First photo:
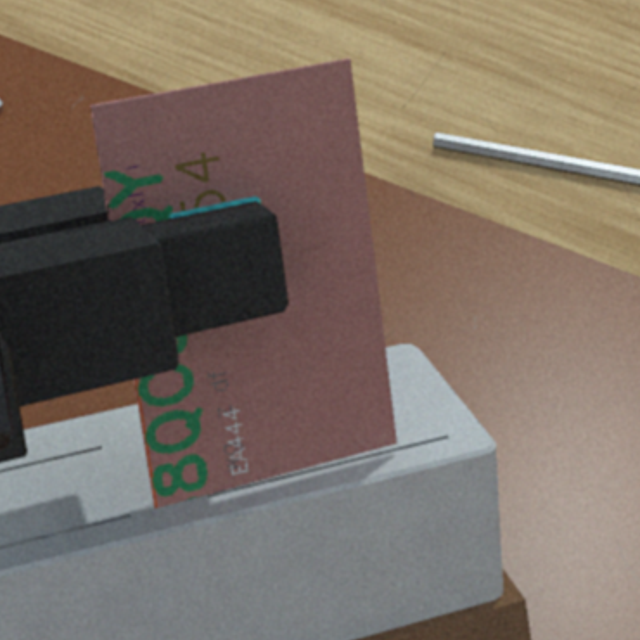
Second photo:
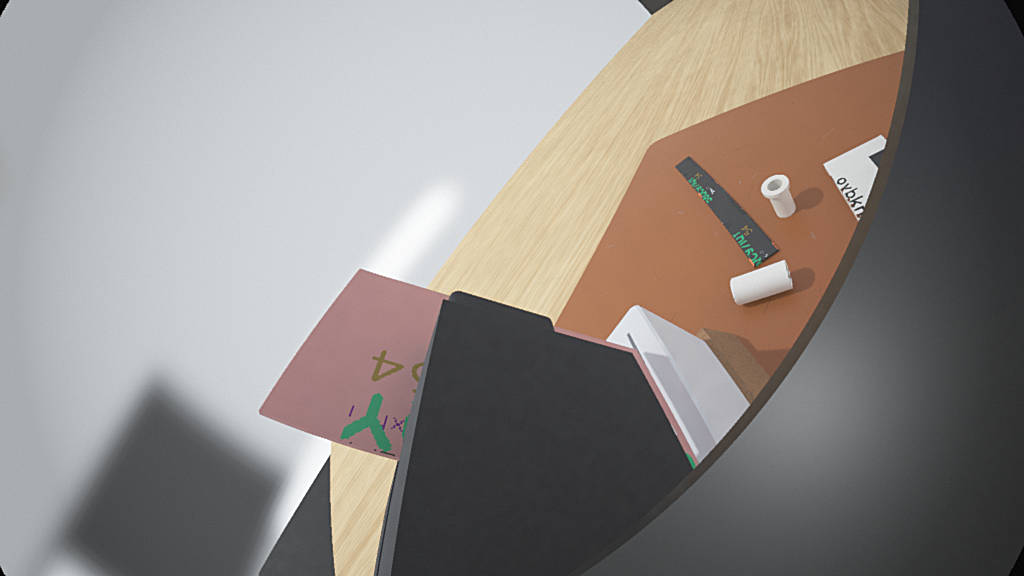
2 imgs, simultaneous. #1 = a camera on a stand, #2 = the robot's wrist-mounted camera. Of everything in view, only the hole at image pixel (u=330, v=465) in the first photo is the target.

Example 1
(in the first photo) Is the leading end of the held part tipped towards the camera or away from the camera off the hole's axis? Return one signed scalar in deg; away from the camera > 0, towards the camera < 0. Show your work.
If it were straight, the held part would be seen about 59° from end-on
It's seen about 66° from end-on
Its tail end leans 66 - 59 = 7° away from the camera, so its leading end points towards the camera
Final answer: -7

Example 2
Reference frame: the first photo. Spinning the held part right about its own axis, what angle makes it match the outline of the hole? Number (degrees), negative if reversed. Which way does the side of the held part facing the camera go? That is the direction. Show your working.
Across its leading end, its midline runs from (161, 506) to (390, 445)
Matched to the hole, that would run from (160, 504) to (392, 446)
So it's rolled about 2° right
Final answer: -2

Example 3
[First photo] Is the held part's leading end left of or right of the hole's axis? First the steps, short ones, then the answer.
Leading end at (278, 475), hole at (330, 465)
Gap along the axis ≈ 2.2 mm
Pushed straight in, it lands at (279, 484)
Its miss has a component of 52.6 px left
Scale that way ≈ 4.69 px/mm
Offset = 52.6 / 4.69 = 11.2 mm
Final answer: Left

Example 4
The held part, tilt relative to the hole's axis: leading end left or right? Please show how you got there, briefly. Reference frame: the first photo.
Leading end at (278, 475)
50 mm back along its center line: (247, 251)
If it were straight, that would be at (256, 261)
The difference has a component of 9.0 px left
At about 4.94 px/mm, that's 9.0 / 4.94 = 1.8 mm
Its tail end leans asin(1.8 / 50) = 2° that way, so its leading end points right
Final answer: Right

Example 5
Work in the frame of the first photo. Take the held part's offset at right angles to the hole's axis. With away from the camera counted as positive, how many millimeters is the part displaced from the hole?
-5.0 mm

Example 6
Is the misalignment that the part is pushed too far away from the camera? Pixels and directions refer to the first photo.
No
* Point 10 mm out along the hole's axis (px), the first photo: (327, 425)
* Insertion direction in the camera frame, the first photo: [0.05, 0.93, 0.36]
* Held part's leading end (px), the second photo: (669, 409)
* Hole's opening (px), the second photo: (654, 386)
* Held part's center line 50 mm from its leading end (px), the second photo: (484, 369)
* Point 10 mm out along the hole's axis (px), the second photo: (630, 377)
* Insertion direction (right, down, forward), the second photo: [0.88, 0.40, 0.25]
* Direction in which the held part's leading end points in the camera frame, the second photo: [0.94, 0.29, 0.19]
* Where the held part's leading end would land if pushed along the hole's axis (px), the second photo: (674, 411)
